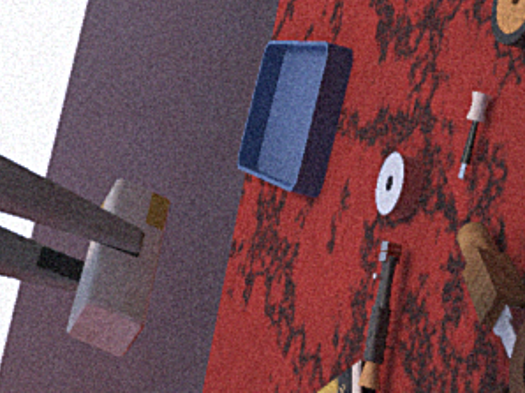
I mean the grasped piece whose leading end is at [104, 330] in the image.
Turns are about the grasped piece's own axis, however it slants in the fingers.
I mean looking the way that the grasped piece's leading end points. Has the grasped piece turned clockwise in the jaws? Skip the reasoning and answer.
no
